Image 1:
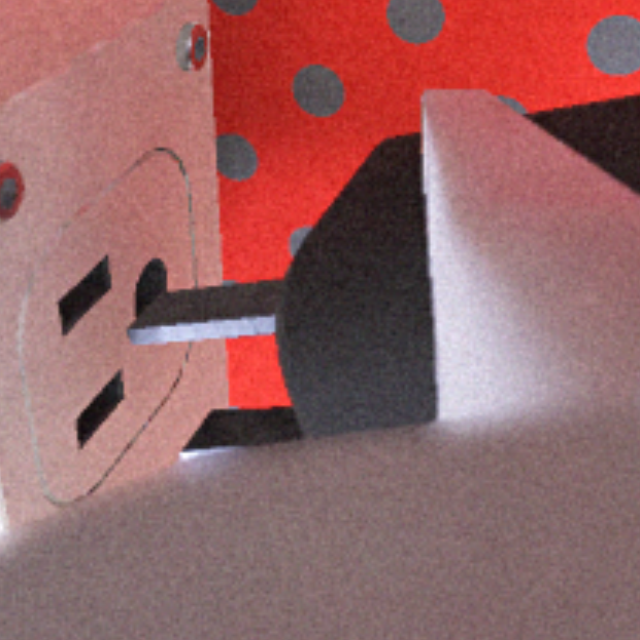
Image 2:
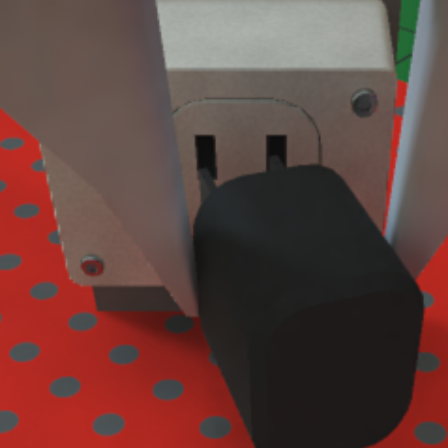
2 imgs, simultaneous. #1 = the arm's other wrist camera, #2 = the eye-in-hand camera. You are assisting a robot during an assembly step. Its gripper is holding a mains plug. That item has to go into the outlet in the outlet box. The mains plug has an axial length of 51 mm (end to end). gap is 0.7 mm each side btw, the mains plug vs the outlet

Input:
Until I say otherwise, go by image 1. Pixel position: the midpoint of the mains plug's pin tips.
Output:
(195, 347)
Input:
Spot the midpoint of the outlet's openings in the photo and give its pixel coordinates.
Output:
(121, 323)
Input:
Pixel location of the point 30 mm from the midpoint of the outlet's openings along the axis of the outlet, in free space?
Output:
(430, 392)
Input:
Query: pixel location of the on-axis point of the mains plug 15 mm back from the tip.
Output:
(342, 335)
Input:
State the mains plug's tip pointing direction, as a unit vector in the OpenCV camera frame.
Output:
[-0.88, 0.11, 0.47]
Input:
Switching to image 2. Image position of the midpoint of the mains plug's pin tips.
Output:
(239, 205)
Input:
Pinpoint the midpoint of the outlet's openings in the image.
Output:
(242, 184)
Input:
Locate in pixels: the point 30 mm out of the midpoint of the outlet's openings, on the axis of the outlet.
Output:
(237, 283)
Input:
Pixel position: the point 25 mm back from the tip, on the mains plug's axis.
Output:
(284, 285)
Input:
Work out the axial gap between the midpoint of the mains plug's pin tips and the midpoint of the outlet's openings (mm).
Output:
8.1
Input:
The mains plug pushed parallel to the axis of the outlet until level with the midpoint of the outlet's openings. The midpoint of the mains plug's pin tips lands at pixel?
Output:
(240, 181)
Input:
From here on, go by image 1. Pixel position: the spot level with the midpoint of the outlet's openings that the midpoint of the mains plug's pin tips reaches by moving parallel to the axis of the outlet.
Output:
(118, 330)
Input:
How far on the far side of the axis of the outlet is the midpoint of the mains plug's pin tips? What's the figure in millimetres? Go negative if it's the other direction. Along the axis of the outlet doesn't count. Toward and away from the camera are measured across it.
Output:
-0.4
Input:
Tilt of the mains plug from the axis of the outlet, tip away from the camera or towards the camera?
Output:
Away
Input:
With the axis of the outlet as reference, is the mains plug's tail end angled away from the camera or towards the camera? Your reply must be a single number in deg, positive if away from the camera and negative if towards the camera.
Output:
-12
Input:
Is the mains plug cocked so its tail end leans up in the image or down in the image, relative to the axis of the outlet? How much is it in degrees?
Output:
15° up
